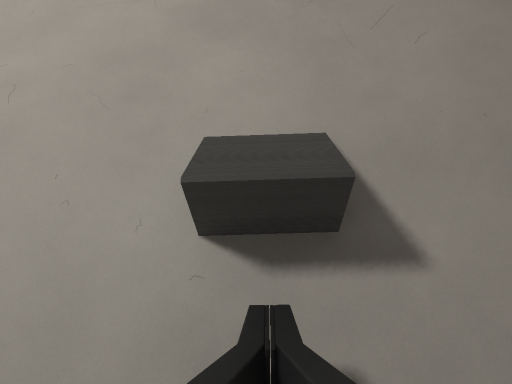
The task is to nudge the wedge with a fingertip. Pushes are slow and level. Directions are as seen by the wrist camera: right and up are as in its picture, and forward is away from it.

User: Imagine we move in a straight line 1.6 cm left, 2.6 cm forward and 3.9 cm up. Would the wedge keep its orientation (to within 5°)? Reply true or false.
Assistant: false

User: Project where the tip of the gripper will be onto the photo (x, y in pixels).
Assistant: (219, 190)

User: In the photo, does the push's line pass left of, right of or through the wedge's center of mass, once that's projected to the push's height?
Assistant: Left of it

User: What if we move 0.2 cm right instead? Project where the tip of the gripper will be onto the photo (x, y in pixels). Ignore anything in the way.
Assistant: (276, 330)

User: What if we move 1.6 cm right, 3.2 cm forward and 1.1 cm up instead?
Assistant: (311, 268)
